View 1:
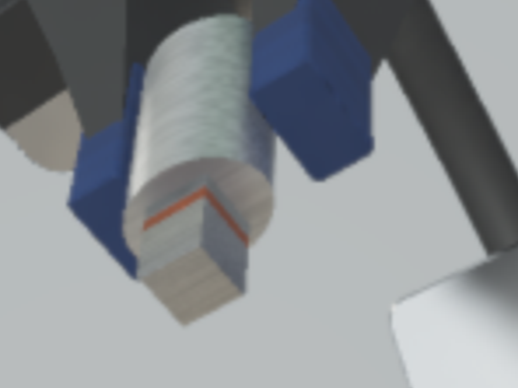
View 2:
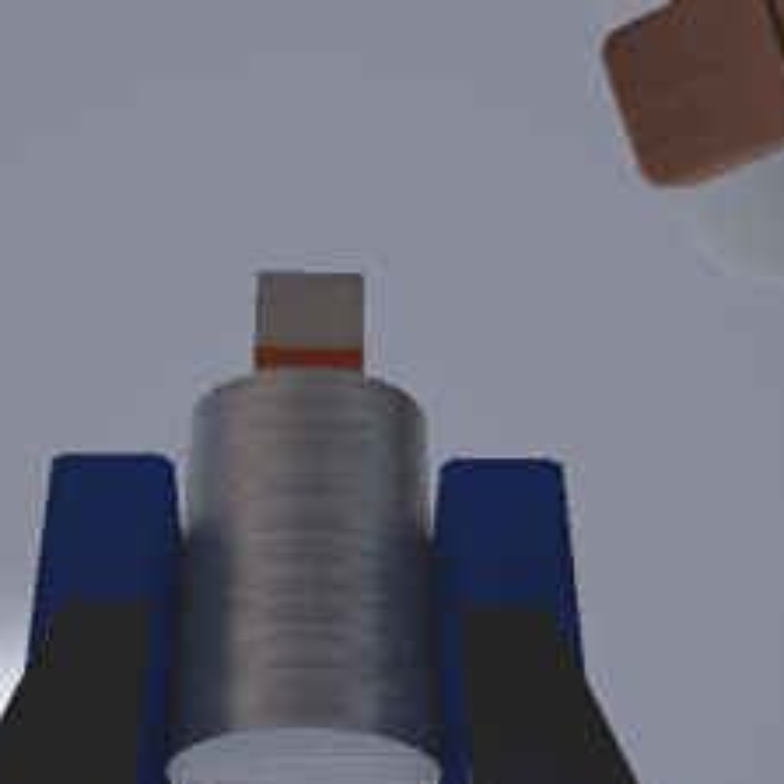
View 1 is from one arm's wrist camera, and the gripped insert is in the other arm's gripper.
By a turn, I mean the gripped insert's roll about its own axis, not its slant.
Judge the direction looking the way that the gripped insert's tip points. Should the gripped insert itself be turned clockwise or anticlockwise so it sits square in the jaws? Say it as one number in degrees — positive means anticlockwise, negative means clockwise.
0.0
